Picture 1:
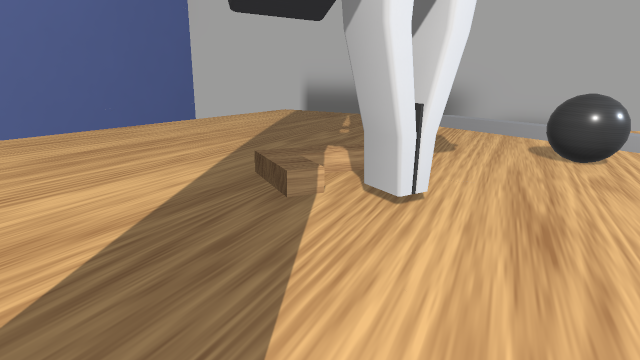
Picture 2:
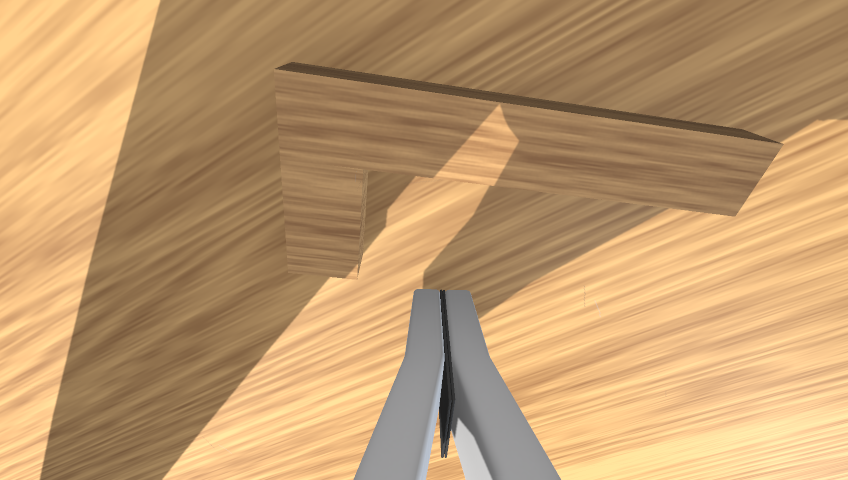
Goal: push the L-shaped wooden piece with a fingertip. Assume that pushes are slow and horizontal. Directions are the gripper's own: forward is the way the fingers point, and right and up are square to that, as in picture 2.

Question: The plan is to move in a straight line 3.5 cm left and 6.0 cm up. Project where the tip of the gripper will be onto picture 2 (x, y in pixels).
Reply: (307, 125)

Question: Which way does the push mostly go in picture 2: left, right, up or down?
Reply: up

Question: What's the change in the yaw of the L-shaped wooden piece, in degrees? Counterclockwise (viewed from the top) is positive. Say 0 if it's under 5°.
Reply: -33

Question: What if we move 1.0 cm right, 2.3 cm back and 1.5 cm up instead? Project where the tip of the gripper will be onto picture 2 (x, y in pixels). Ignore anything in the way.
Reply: (490, 339)
